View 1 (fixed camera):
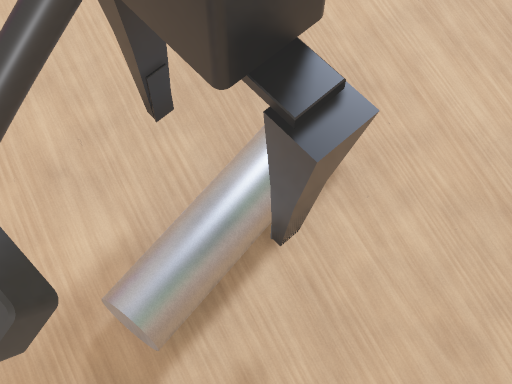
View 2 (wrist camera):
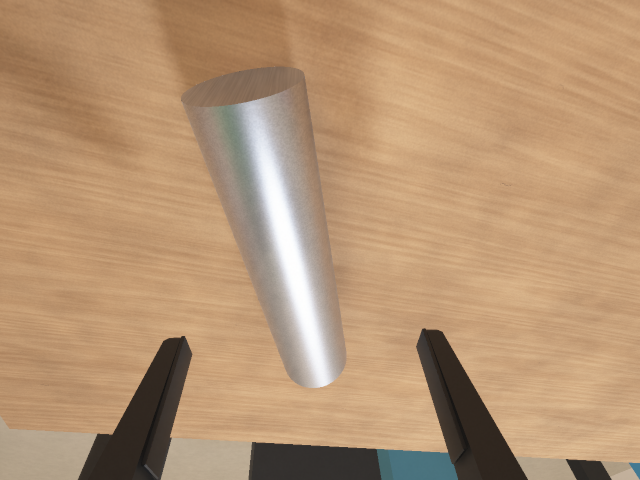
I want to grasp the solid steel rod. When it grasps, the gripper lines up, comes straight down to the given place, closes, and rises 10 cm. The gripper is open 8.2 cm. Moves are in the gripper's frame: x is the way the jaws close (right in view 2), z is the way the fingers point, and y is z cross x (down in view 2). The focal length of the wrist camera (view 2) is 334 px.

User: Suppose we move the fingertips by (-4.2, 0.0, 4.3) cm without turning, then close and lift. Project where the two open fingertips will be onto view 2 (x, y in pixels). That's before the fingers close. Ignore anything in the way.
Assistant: (116, 263) and (301, 259)

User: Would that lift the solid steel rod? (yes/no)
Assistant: no
